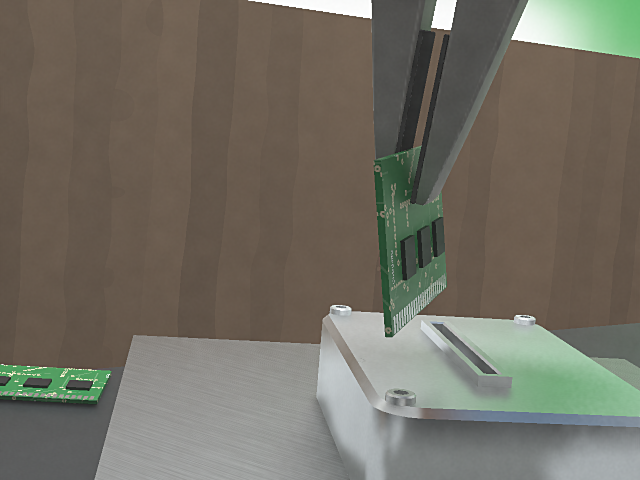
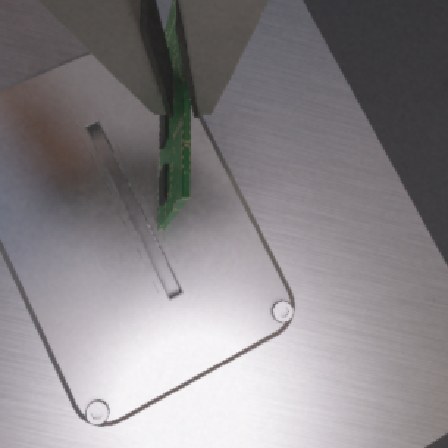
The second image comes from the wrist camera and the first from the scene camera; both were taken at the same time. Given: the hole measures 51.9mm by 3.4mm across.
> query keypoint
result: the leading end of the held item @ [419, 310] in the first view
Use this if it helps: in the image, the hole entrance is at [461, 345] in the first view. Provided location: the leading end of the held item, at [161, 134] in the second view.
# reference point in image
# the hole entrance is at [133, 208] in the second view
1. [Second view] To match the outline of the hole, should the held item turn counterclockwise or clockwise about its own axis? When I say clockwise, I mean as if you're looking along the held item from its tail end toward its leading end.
counterclockwise
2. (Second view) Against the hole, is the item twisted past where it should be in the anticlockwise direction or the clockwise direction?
clockwise
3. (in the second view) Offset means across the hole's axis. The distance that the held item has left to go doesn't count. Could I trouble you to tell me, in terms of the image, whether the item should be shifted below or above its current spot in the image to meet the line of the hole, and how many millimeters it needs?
Below, 18 mm
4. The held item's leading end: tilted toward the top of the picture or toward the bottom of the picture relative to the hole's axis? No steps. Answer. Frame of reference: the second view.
down
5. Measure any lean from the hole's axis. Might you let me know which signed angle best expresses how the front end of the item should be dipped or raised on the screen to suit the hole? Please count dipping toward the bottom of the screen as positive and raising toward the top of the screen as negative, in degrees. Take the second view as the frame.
-4.0°
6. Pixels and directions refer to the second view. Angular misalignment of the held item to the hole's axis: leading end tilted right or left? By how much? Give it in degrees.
7.9° left
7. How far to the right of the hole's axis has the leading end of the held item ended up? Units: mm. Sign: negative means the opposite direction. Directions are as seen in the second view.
7
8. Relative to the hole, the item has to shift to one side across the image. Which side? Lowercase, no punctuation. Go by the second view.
left
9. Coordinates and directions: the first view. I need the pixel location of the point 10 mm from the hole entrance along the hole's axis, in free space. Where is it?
[465, 305]
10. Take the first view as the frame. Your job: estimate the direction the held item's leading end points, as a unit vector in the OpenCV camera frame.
[0.07, 0.99, 0.15]
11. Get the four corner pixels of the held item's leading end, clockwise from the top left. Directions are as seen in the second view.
[160, 47], [165, 48], [163, 228], [157, 228]
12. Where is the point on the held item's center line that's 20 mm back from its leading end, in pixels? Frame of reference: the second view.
[173, 105]
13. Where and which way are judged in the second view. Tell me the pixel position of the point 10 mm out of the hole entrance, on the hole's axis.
[131, 202]
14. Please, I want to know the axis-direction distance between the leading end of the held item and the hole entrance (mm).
11
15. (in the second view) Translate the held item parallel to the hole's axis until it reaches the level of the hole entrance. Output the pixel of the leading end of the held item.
[161, 145]
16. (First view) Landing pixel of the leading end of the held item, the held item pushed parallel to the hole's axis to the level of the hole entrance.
[415, 355]
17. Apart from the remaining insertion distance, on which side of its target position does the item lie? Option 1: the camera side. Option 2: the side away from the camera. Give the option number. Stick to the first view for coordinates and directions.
1
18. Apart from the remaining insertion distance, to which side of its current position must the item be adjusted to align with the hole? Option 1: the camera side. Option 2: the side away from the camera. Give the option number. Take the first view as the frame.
2
